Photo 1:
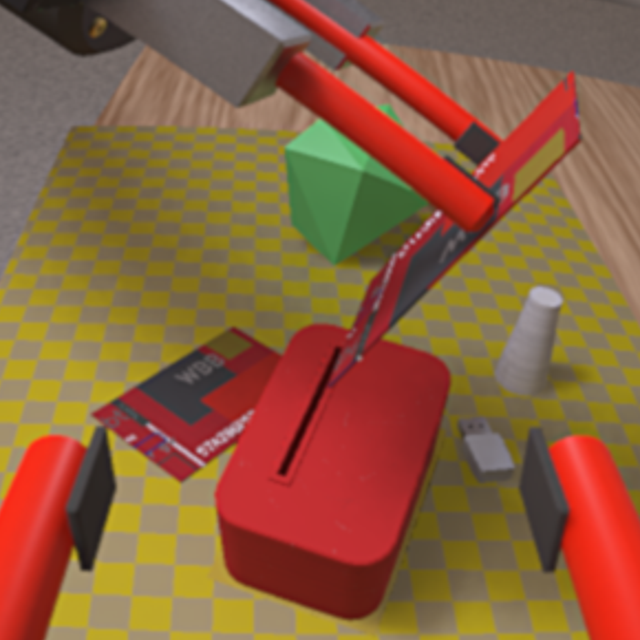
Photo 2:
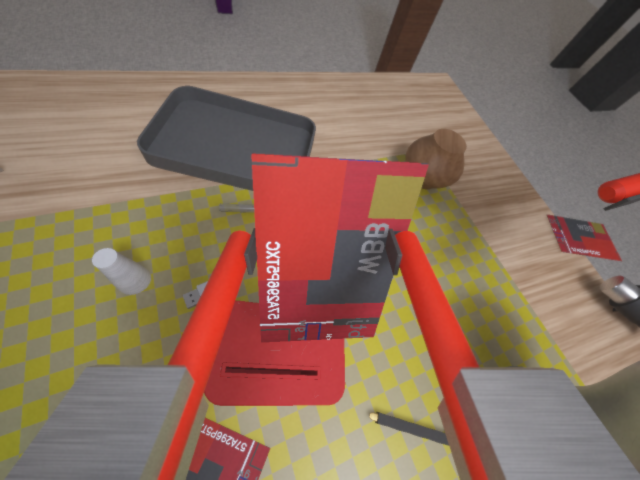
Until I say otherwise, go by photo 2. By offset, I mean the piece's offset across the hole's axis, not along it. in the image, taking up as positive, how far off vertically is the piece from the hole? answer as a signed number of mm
+12.9 mm
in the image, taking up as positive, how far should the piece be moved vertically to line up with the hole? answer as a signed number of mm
-12.9 mm
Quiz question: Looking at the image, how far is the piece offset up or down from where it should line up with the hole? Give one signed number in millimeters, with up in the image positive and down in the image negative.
+12.9 mm
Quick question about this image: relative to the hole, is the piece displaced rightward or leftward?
It's displaced rightward.
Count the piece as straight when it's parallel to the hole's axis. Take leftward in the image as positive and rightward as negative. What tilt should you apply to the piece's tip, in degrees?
14°
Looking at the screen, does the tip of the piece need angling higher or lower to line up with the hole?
Higher
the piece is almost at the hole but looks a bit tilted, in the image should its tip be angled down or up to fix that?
its tip should be angled up.
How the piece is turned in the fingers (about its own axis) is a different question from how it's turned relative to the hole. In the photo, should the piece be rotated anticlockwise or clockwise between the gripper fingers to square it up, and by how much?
It should be rotated 7° clockwise between the fingers.
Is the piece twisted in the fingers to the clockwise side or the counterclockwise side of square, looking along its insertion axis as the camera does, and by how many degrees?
the counterclockwise side, 7 degrees
